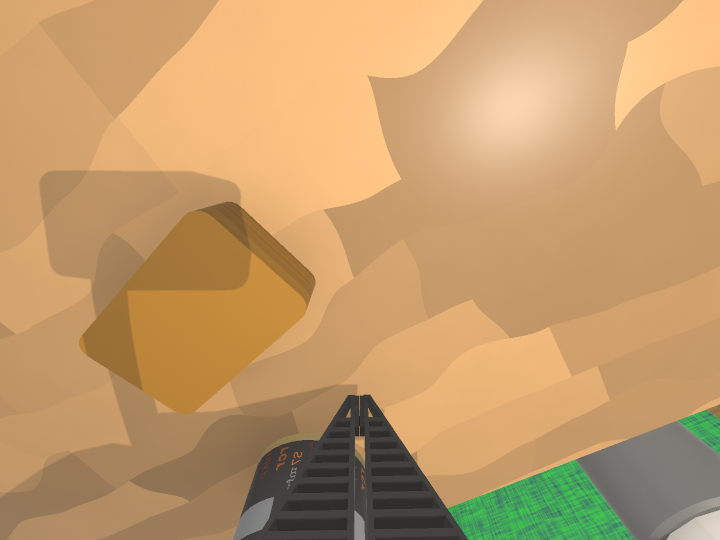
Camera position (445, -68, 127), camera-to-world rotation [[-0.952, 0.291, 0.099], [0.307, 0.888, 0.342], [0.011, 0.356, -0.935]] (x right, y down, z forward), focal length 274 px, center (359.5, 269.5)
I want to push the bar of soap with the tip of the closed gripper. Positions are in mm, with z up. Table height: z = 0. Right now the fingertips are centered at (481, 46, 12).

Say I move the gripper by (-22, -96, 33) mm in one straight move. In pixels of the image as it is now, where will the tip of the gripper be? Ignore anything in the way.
(332, 242)

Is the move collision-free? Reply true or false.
true
